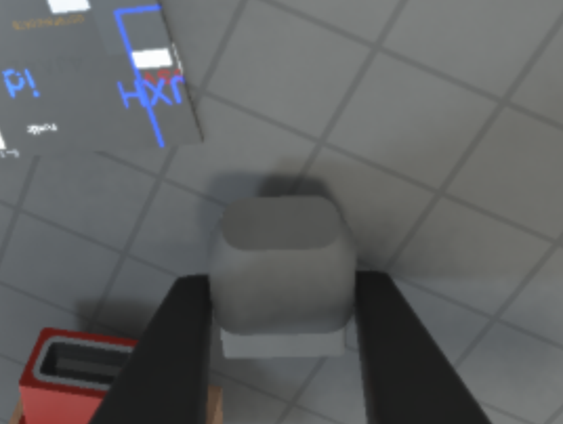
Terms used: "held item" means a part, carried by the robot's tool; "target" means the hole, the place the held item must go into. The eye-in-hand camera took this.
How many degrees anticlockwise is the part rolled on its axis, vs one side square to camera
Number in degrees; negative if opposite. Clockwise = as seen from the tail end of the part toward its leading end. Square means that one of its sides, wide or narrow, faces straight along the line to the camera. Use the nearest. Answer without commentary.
0
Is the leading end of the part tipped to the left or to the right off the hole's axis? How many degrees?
right, 3°
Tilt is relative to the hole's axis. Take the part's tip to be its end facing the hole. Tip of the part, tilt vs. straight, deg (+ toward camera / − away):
-10°
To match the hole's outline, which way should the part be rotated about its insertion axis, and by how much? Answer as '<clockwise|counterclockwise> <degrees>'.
clockwise 10
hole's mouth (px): (102, 365)
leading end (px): (283, 339)
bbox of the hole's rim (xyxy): [37, 340, 165, 392]
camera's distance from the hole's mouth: 16.3 cm
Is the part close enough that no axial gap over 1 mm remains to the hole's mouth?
no
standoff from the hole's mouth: 4.9 mm
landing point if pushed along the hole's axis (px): (283, 360)
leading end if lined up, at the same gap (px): (99, 344)
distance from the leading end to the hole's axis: 28.4 mm
